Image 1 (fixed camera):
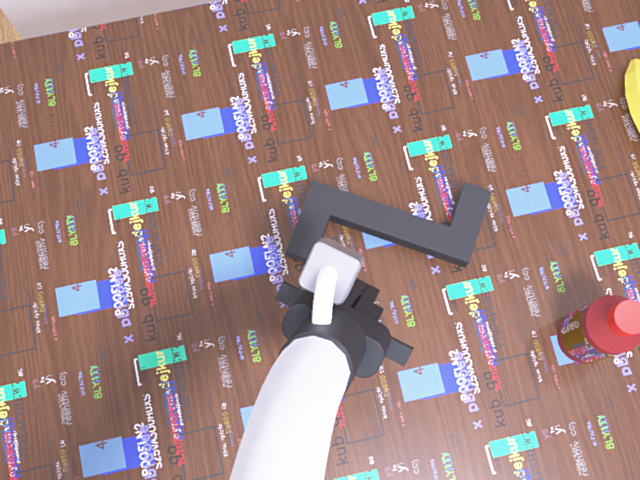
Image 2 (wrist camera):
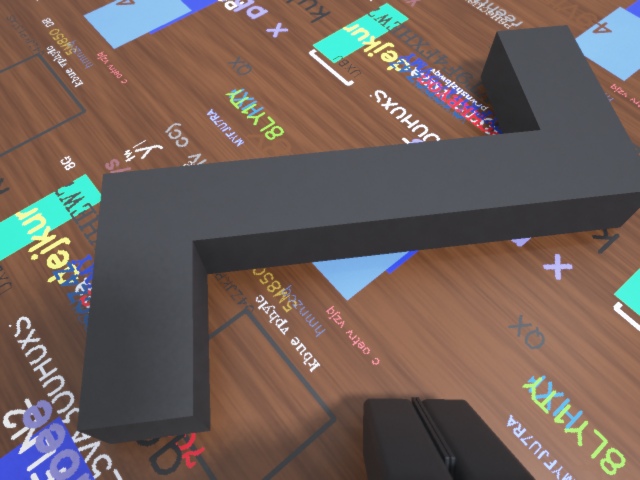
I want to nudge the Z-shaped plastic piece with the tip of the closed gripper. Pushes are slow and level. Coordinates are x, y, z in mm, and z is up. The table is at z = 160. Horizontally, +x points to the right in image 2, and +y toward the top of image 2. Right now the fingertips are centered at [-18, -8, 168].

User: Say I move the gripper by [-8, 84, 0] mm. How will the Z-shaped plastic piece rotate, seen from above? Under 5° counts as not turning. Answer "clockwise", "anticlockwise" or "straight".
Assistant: straight
